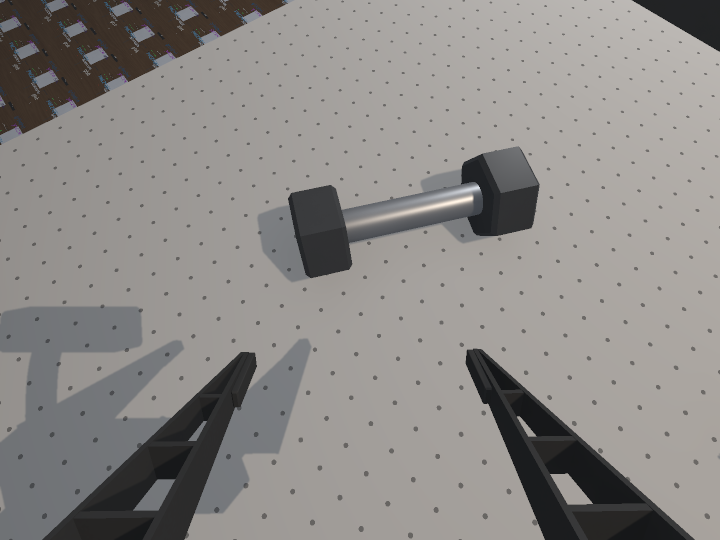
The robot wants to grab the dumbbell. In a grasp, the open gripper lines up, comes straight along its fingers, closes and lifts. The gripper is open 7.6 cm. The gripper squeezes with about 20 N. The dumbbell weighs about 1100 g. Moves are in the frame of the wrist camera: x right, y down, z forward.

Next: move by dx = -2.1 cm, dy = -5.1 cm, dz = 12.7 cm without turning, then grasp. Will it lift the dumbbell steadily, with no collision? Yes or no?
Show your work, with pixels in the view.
Open fingertips: (274, 242) and (385, 240)
Their height above the table: 3.2 cm
Way in: clear.
The fingers overlap it by 2.2 cm from their tips.
Width at the pads: 3.5 cm
Once gripped, the pads press on it about 10° from head-on.
Weight: about 1100 g
Center of mass: (410, 212)
That's more twist than the pads can resist.
Answer: No

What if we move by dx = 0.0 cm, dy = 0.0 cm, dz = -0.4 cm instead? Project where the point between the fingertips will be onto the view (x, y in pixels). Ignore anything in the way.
(361, 360)

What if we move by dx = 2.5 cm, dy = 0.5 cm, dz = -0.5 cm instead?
(433, 375)
